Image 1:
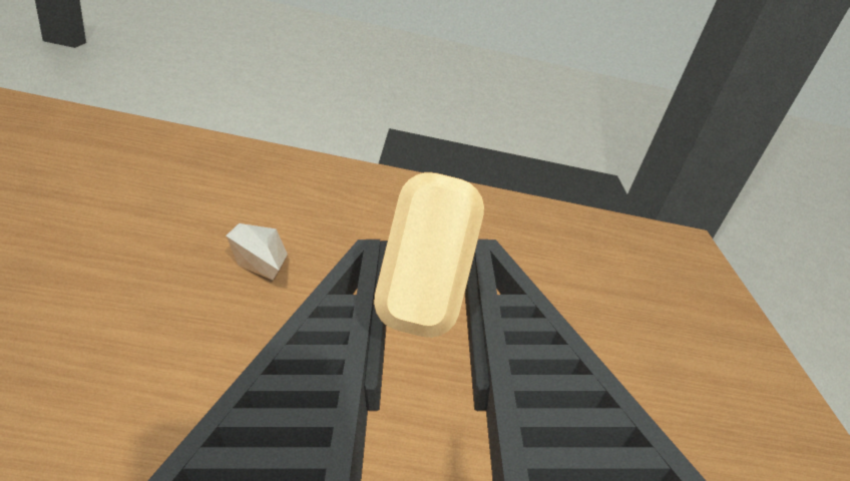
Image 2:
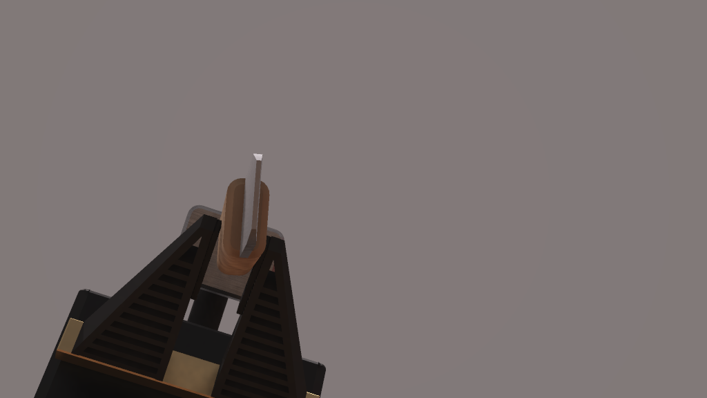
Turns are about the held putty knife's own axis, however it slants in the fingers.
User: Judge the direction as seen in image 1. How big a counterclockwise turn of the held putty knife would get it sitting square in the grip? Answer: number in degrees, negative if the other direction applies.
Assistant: 14
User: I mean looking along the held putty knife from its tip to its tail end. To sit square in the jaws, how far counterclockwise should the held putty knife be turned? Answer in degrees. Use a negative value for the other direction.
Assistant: -14
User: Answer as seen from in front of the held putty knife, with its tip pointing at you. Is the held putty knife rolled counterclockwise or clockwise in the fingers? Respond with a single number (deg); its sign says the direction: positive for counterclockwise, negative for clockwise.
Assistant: 14
